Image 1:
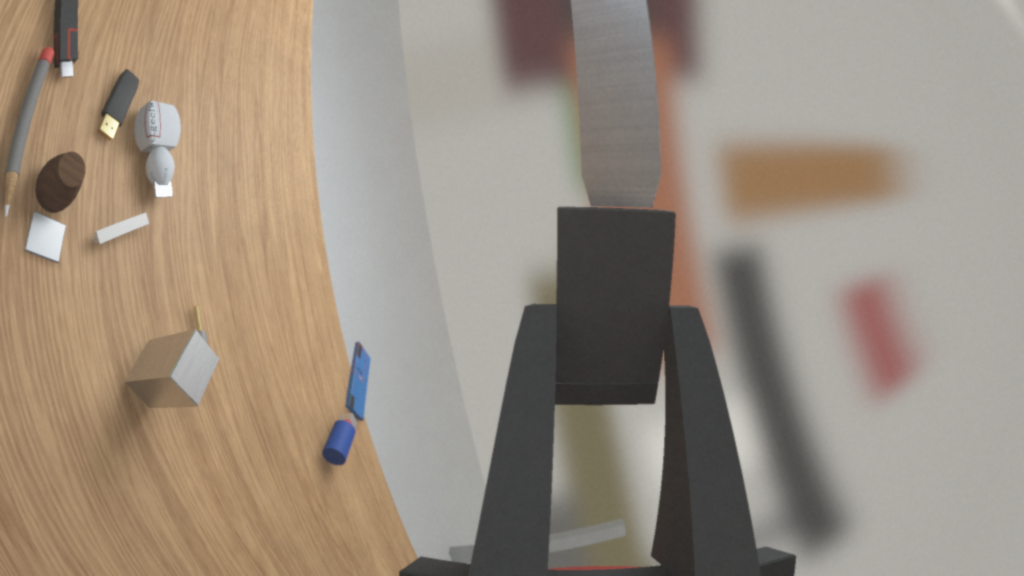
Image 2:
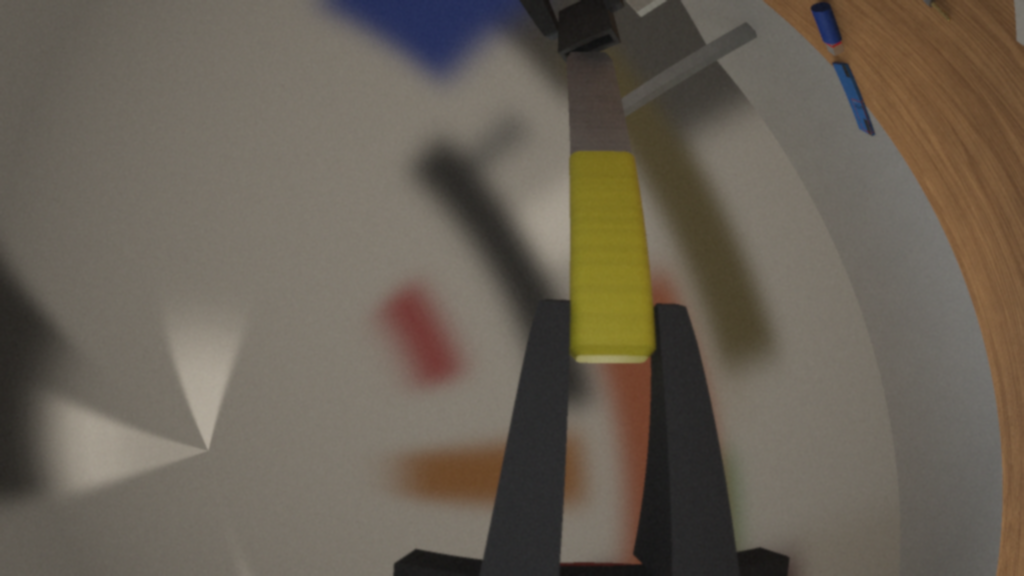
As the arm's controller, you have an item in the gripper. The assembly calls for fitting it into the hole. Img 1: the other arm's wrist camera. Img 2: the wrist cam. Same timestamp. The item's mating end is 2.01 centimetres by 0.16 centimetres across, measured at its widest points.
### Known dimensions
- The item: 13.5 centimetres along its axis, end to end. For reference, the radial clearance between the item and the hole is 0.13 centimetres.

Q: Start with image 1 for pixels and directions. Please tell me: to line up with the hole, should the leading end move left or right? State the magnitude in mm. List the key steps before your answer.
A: Leading end at (620, 206), hole at (615, 208)
Gap along the axis ≈ 0.3 mm
Pushed straight in, it lands at (620, 208)
Its miss has a component of 5.5 px right
Scale that way ≈ 4.11 px/mm
Offset = 5.5 / 4.11 = 1.3 mm
Answer: 1.3 mm left
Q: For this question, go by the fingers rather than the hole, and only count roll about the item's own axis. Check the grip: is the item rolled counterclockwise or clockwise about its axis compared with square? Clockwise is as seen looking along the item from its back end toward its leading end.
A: counterclockwise
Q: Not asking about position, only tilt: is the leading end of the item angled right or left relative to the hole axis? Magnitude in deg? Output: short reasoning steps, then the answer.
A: Leading end at (620, 206)
50 mm back along its center line: (609, 17)
If it were straight, that would be at (615, 17)
The difference has a component of 5.4 px left
At about 3.92 px/mm, that's 5.4 / 3.92 = 1.4 mm
Its back end leans asin(1.4 / 50) = 2° that way, so its leading end points right
Answer: 2° right
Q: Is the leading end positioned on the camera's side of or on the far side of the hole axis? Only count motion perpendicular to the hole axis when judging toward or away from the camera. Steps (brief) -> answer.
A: Image 1: leading end at (620, 206), hole at (615, 208)
Image 2: leading end at (588, 52), hole at (589, 47)
Let g be the gap along the axis, d the offset away from image 1's camera, and s the offset to the right in image 1
s ≈ 1.3 mm
In image 1 it looks 0.4 mm out along the axis: 1.0 g + 0.03 d = 0.4
In image 2 it looks 2.5 mm out along the axis: 0.48 g + 0.85 d + 0.21 s = 2.5
Solving: g = 0.3 mm, d = 2.4 mm
Answer: far side
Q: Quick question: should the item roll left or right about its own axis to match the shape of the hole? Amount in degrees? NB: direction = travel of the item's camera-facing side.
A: 29° right
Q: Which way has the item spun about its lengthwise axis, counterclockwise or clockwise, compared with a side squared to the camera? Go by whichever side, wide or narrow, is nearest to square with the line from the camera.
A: clockwise
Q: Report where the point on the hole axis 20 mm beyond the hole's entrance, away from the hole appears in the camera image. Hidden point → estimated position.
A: (615, 125)
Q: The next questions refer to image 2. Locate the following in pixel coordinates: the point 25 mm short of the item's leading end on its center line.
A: (592, 81)
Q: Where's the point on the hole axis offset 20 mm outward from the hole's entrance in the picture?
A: (591, 69)
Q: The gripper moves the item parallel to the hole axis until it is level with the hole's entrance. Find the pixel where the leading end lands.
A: (588, 52)
